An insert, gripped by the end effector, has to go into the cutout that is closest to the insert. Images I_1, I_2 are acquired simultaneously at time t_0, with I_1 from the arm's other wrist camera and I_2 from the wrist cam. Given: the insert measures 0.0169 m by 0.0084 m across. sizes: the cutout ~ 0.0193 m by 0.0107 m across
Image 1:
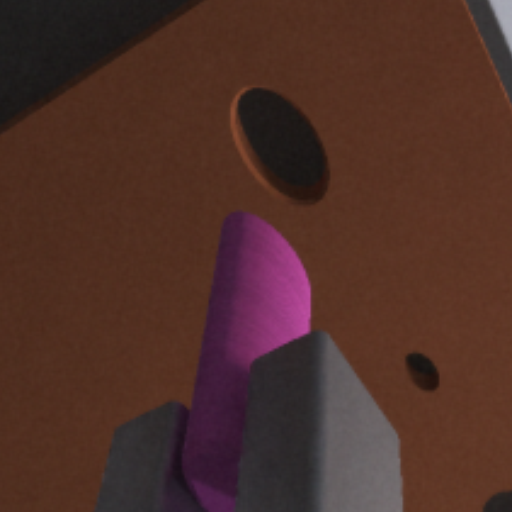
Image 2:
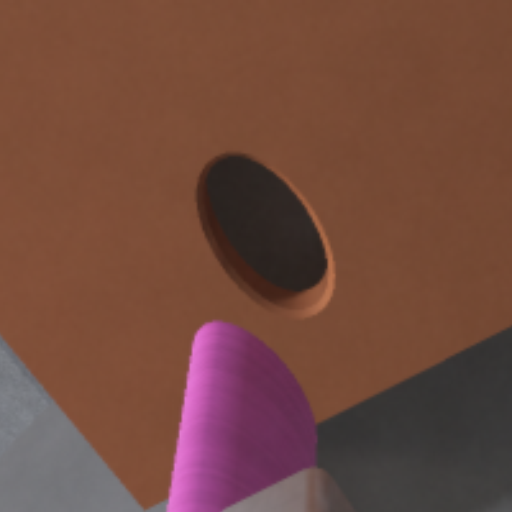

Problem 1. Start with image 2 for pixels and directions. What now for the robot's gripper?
It's lined up and straight, so push it straight in.
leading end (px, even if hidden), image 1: (267, 262)
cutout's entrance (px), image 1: (280, 148)
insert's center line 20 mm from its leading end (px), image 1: (258, 353)
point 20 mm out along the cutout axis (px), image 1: (274, 212)
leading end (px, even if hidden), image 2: (256, 392)
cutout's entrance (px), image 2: (266, 239)
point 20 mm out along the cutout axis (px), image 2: (258, 329)
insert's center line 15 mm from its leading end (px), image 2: (248, 485)
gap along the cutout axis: 33 mm
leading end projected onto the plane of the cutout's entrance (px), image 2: (270, 235)
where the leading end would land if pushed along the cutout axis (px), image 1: (278, 151)
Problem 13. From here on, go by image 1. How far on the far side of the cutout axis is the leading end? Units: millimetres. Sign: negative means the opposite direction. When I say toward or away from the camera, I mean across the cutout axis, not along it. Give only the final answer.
0
